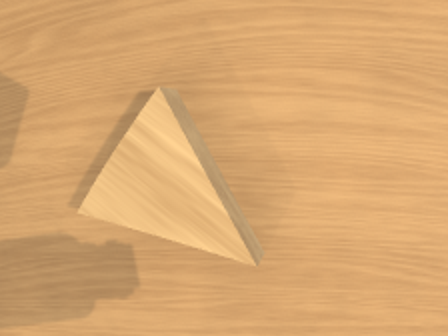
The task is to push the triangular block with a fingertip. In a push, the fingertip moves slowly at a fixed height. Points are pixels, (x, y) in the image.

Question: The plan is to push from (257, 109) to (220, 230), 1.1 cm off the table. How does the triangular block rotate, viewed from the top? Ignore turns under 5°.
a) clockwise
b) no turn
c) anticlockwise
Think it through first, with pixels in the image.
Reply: In the image, it goes mostly down.
The center of mass is at (168, 184).
The push's line passes right of the center of mass.
Pushing down, right of the center of mass, turns it clockwise.
Answer: a
